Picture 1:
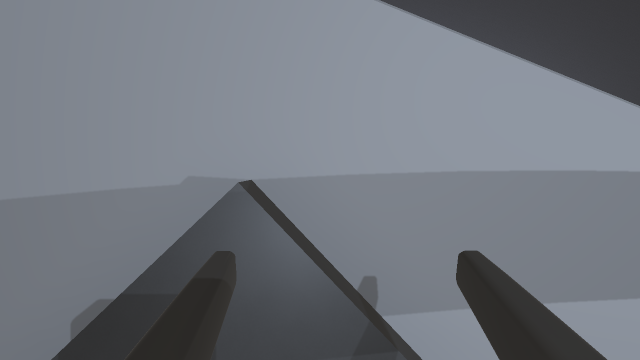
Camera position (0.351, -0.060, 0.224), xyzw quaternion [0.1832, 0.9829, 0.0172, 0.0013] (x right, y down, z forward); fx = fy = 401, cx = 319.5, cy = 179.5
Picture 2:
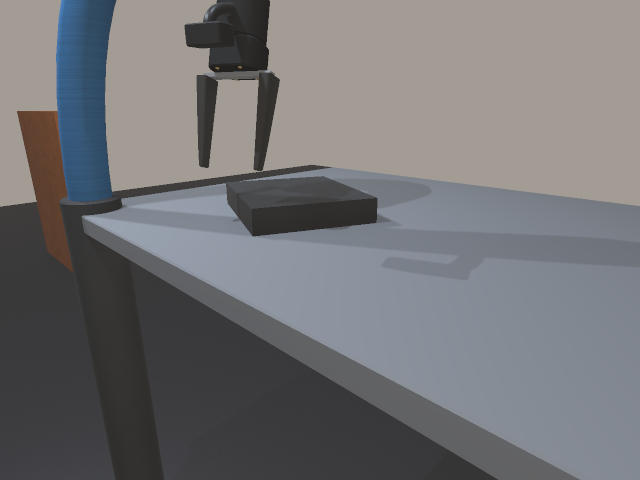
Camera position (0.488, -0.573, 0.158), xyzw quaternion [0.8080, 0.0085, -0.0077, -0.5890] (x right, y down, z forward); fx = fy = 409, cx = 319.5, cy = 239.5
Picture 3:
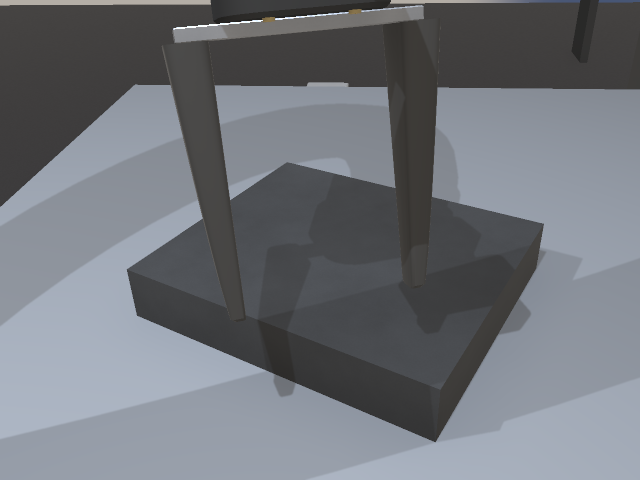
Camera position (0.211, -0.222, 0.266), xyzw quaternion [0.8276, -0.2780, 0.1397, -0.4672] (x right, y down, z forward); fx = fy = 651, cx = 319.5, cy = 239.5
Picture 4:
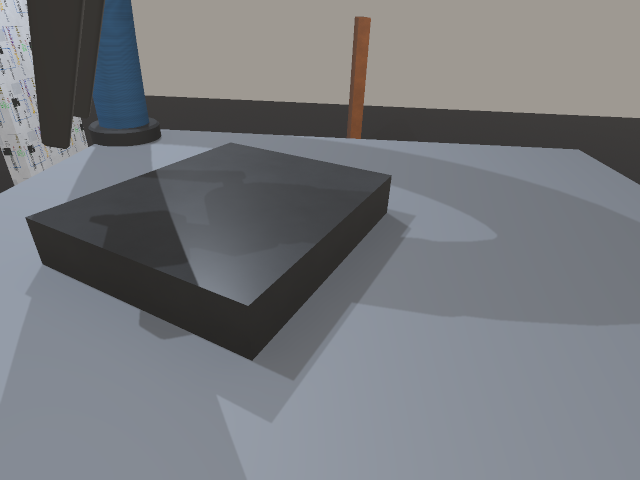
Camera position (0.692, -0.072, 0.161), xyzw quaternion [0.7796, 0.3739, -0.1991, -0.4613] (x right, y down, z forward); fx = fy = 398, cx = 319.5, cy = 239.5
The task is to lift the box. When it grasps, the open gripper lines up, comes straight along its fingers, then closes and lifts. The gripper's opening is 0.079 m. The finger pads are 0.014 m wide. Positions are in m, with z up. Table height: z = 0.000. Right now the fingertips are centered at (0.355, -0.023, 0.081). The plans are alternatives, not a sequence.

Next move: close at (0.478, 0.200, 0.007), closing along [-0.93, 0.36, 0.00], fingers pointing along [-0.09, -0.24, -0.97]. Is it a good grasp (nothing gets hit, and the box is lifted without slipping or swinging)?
No

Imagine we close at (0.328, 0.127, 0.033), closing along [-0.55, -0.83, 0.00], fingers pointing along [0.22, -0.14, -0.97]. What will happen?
It slips out as the fingers close.

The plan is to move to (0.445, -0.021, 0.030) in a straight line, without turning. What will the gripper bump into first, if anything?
The box

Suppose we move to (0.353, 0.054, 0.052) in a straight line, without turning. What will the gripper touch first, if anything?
Nothing
